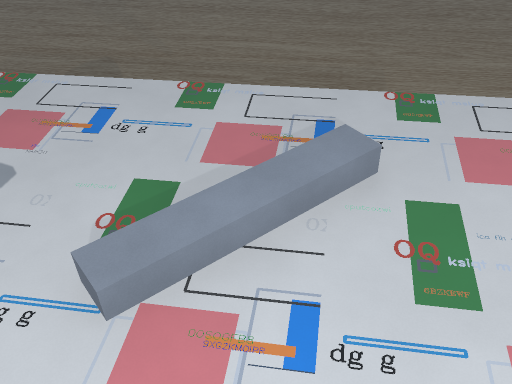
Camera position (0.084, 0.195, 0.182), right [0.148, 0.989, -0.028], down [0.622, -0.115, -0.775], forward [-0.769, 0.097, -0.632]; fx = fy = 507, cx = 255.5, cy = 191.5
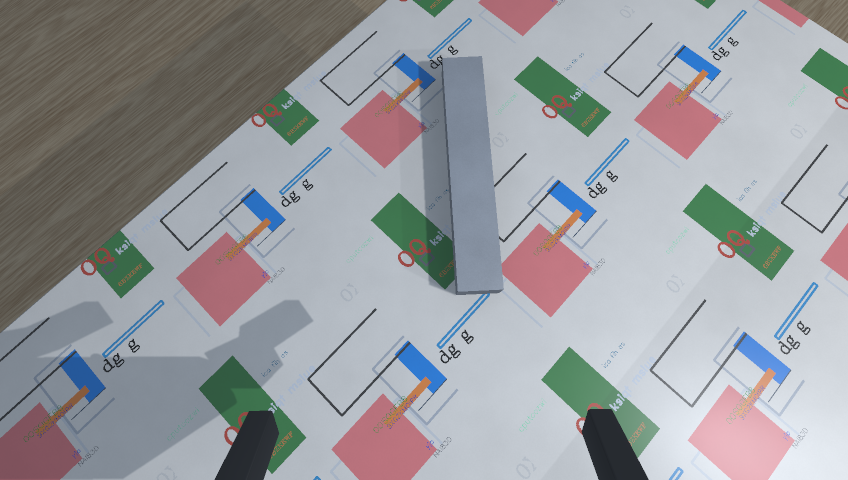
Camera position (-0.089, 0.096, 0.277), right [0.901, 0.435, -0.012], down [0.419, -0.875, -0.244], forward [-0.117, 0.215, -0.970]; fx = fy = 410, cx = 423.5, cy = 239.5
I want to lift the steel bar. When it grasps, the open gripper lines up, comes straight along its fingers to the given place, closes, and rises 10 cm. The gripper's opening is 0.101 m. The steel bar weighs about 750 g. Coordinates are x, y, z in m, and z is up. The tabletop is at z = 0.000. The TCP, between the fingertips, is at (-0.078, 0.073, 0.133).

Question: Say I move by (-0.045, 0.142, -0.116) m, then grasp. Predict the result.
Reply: It's held firmly, and lifts cleanly.
